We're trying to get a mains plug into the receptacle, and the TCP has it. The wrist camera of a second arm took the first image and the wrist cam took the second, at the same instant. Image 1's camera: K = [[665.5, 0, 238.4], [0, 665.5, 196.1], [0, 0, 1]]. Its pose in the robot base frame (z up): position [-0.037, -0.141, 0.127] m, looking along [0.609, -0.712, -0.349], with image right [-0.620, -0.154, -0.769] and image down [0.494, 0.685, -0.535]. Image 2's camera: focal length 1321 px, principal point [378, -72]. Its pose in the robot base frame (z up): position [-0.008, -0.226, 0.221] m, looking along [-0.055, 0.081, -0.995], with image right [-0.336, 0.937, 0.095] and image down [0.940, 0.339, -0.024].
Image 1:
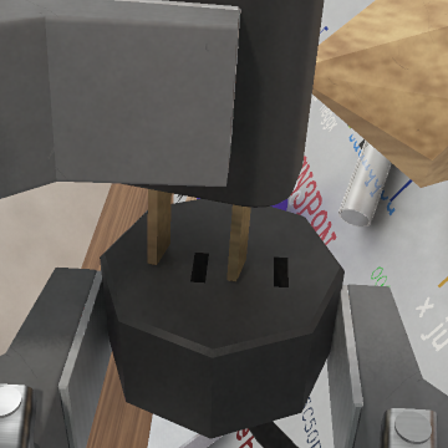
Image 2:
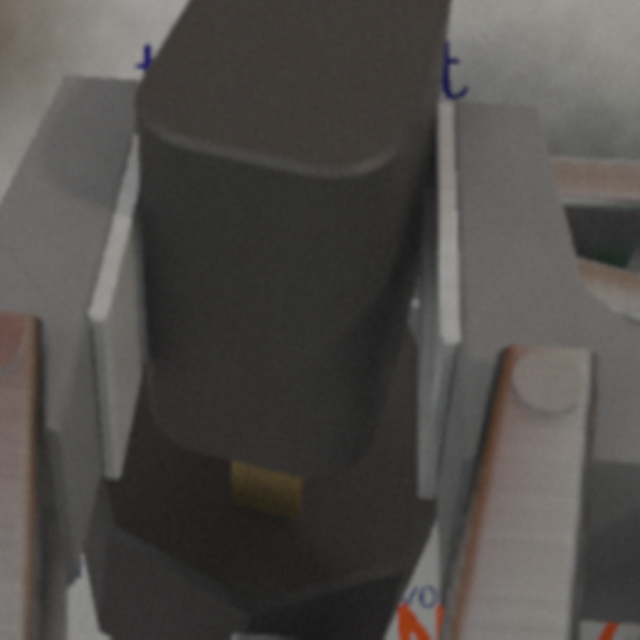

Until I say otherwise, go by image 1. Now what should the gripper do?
Swing the mains plug's tail end 6° nearer to the camera, pivoting on its tip. Roll it 12° anticlockwise, as seen from its tail end. Move the mains plug 6.7 mm to the right and 0.7 mm nearer to the camera. Then guide it straight in.
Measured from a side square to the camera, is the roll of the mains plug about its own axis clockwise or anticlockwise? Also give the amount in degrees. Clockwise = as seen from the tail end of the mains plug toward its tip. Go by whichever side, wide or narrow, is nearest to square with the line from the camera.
16° clockwise
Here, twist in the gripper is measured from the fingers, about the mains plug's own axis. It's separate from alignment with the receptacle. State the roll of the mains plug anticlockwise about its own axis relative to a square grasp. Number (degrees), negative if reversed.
-12
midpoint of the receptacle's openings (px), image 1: [240, 269]
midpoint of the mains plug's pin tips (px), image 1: [197, 263]
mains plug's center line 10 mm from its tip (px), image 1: [200, 208]
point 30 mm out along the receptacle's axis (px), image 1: [249, 95]
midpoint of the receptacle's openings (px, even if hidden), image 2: [294, 392]
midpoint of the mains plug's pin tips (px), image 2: [285, 448]
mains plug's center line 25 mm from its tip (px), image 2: [293, 275]
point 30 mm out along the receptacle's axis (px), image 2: [336, 192]
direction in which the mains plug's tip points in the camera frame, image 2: [-0.07, 0.83, 0.56]
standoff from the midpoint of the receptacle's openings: 0.5 mm
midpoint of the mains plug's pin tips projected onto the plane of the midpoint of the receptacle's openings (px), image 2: [285, 451]
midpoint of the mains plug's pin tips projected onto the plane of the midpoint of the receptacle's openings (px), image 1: [197, 265]
